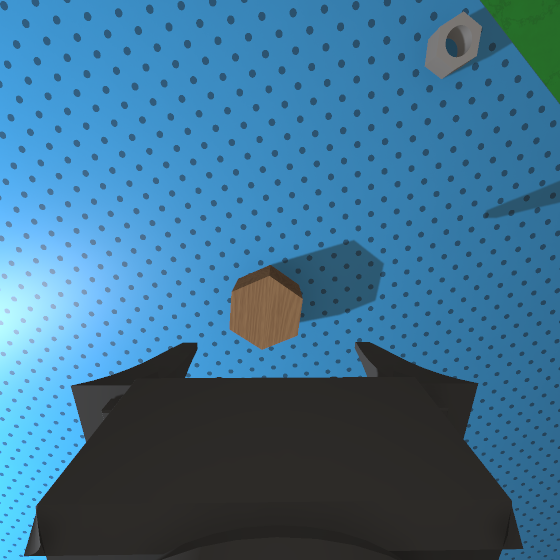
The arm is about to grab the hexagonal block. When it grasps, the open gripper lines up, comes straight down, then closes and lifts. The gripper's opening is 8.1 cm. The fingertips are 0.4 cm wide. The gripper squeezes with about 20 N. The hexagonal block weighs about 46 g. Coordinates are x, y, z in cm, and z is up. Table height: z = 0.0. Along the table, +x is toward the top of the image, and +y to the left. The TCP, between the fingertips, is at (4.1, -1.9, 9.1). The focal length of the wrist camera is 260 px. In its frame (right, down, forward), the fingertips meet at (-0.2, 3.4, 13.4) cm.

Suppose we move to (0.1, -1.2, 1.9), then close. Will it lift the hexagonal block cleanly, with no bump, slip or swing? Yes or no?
No
